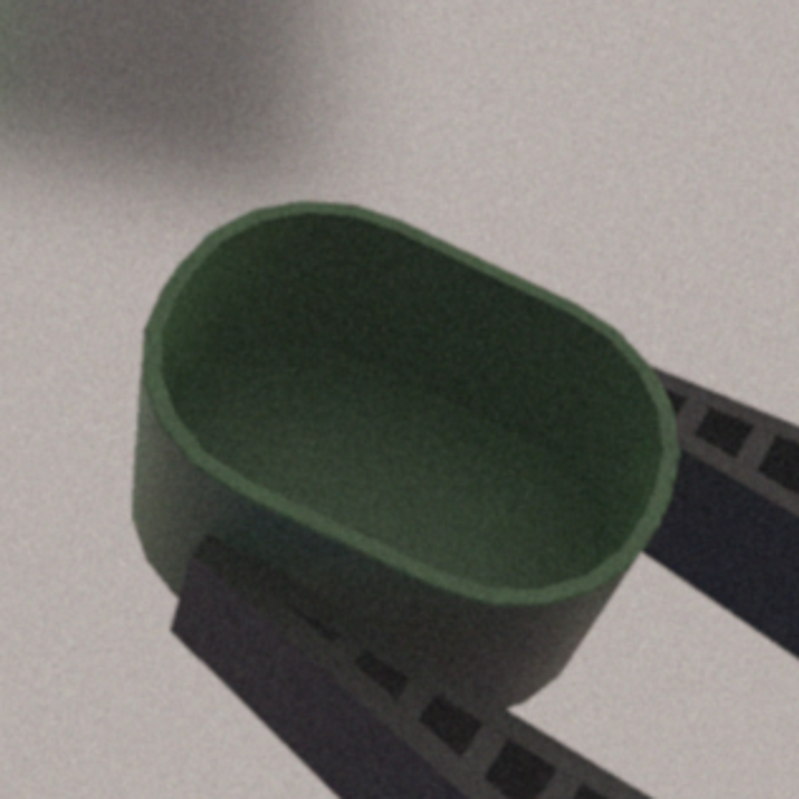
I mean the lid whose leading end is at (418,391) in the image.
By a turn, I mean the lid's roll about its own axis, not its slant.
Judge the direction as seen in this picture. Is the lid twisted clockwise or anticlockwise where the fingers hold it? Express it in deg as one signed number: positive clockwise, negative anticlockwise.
-7.7

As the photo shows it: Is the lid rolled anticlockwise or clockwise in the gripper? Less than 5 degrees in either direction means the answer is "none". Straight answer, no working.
anticlockwise

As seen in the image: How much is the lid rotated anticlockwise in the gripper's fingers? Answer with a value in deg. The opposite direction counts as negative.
7.7
